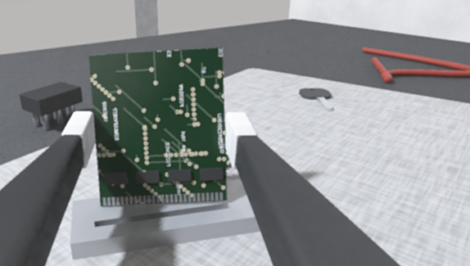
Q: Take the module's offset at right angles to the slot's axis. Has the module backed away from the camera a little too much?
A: Yes
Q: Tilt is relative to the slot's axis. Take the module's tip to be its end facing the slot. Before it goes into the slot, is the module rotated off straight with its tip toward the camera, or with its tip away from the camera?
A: It's rotated with its tip toward the camera.
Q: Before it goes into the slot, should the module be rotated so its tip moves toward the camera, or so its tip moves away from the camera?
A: It should be rotated so its tip moves away from the camera.
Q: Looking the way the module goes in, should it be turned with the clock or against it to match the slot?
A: Against it
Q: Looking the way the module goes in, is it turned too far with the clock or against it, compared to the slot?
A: With it
